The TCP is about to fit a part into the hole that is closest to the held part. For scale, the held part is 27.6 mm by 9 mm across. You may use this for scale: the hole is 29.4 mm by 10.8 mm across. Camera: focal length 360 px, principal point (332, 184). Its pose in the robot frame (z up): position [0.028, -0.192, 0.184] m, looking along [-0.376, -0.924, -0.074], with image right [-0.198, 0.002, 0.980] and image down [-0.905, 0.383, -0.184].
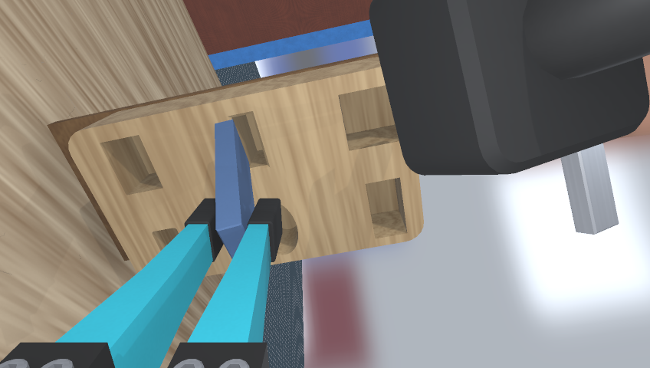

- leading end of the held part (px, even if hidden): (232, 143)
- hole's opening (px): (249, 142)
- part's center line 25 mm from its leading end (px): (235, 174)
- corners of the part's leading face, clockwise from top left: (215, 123), (232, 119), (247, 161), (233, 165)
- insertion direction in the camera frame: [-0.02, -0.44, 0.90]
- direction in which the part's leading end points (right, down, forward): [-0.24, -0.65, 0.72]
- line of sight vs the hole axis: 23 deg
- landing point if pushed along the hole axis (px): (235, 139)
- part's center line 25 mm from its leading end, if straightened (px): (219, 162)
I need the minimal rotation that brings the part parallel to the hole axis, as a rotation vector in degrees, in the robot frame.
[-10, -1, -18]
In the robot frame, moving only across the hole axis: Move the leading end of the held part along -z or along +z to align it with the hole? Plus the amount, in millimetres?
6.4 mm +z
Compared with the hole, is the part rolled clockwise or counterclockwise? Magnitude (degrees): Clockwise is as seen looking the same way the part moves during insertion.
2 deg clockwise
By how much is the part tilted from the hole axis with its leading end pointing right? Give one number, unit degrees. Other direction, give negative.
-13
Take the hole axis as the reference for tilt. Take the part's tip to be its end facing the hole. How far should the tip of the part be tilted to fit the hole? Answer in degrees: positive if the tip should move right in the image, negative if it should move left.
+13°
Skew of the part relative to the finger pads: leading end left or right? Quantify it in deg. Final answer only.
14 deg left
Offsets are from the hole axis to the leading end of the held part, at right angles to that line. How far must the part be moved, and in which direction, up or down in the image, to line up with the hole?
2.1 mm down
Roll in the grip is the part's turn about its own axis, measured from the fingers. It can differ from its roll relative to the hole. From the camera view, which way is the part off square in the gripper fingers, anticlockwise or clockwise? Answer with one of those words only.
anticlockwise
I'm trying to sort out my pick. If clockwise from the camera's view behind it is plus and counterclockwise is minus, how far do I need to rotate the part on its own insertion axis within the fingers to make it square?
7°
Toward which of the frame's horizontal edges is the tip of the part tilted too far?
Toward the top edge
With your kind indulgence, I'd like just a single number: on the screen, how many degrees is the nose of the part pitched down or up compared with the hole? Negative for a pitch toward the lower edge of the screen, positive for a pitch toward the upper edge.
+15°
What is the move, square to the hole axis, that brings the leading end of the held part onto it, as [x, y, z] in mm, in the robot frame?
[-3.5, -0.2, 6.4]
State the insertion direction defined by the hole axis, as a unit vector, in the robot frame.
[0.06, -1.00, 0.00]
